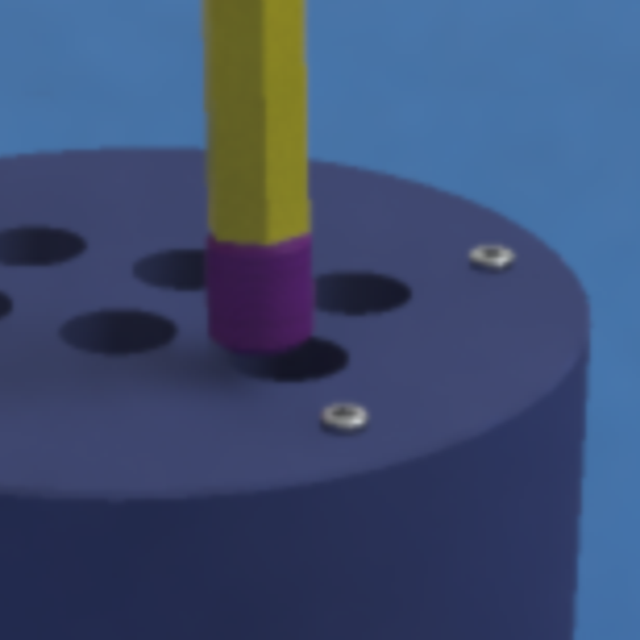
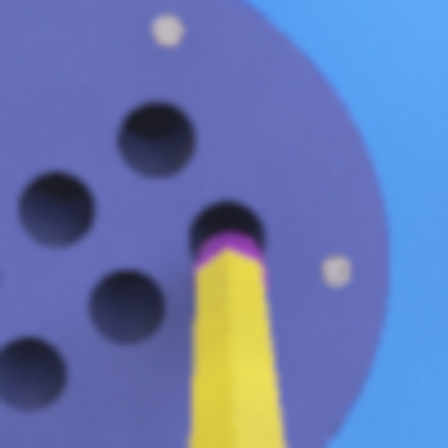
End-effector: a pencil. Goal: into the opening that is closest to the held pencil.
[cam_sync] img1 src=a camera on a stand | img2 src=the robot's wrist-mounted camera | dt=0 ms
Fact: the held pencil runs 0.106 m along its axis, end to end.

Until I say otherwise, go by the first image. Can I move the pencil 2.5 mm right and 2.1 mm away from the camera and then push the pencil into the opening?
No. Tilt the pencil's rear end 2.5° toward the camera, pivoting on its leading end. Then make that move, and push it straight in.
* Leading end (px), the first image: (260, 341)
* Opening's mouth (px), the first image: (288, 357)
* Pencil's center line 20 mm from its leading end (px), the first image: (255, 124)
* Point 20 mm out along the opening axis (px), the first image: (291, 146)
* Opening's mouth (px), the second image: (226, 238)
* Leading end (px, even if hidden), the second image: (230, 266)
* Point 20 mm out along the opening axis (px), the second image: (236, 272)
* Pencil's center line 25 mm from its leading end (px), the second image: (232, 312)
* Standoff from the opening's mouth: 2.5 mm
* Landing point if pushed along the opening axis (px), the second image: (229, 262)
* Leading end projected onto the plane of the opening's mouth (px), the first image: (260, 367)
